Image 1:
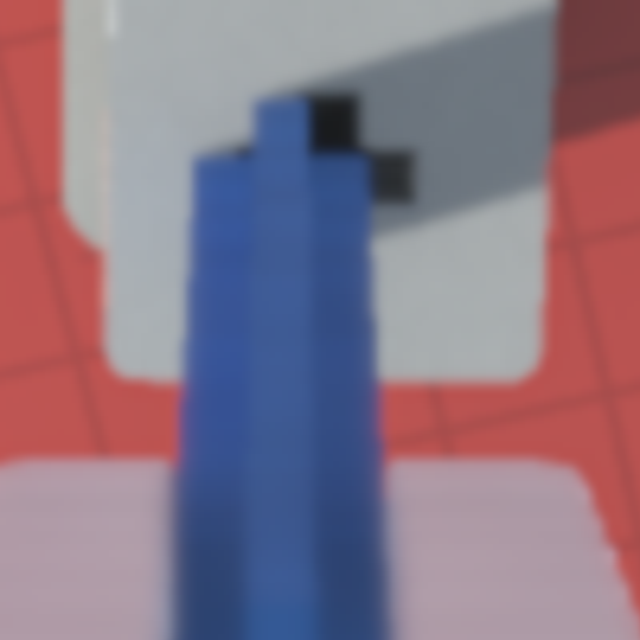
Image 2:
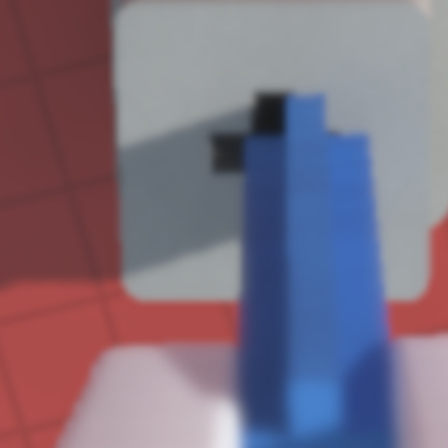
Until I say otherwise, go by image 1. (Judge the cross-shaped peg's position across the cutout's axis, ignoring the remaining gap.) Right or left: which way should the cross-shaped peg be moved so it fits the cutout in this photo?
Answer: right
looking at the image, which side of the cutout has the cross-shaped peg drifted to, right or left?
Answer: left
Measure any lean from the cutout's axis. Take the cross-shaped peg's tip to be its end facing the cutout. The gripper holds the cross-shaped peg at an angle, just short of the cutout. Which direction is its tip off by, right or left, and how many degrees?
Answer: Right, 2 degrees
